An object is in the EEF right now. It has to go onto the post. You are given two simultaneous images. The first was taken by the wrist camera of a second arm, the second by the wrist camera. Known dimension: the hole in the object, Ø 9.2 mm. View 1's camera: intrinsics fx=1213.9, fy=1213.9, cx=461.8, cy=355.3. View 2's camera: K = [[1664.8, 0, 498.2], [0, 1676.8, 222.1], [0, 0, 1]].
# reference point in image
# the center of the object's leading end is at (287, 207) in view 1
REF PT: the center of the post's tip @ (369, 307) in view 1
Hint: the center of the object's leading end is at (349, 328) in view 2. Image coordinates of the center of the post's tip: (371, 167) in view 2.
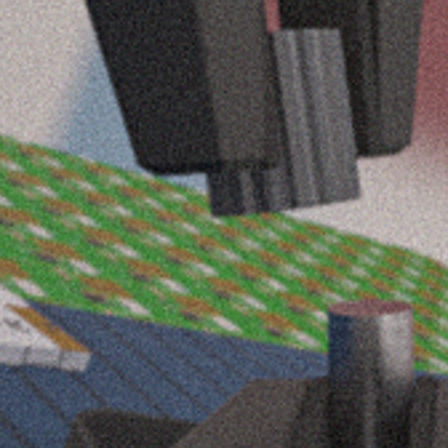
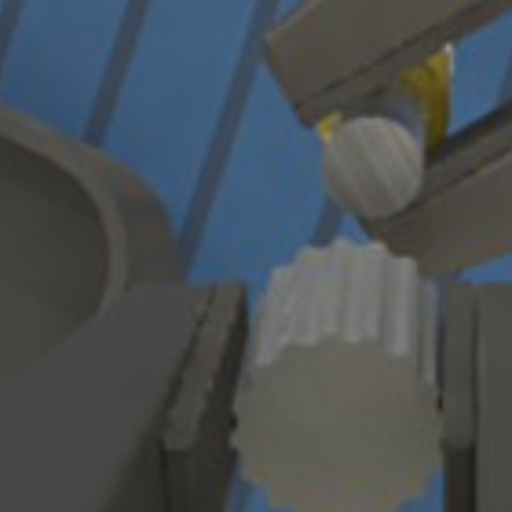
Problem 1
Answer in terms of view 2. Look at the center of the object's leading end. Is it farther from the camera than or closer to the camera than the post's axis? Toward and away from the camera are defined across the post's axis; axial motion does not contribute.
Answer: farther
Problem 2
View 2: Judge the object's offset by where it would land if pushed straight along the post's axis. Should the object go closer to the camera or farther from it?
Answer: Closer
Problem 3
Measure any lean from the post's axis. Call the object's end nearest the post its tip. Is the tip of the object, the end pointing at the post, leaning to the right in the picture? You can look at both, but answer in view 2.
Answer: No
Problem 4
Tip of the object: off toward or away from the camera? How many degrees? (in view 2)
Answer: Toward, 7°
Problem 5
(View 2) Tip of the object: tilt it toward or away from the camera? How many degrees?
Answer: Away, 7°
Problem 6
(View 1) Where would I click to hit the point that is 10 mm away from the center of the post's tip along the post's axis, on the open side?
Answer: (368, 210)
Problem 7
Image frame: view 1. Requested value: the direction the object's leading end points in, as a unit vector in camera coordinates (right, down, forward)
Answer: [0.12, 0.98, 0.18]
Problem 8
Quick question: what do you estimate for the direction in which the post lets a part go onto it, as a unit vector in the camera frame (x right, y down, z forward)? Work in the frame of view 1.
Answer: [0.00, 0.97, 0.23]
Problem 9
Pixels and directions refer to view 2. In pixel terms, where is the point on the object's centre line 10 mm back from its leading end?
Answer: (344, 384)
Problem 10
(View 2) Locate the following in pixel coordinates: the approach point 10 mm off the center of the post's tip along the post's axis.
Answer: (365, 195)
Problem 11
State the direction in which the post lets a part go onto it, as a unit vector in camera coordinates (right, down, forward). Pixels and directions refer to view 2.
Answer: [-0.03, -0.25, 0.97]
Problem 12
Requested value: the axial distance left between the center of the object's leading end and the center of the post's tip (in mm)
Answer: 10
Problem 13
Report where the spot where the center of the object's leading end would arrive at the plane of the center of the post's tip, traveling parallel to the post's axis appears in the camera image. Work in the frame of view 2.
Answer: (356, 294)
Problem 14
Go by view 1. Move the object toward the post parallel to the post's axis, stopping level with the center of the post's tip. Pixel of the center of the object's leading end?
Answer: (290, 294)
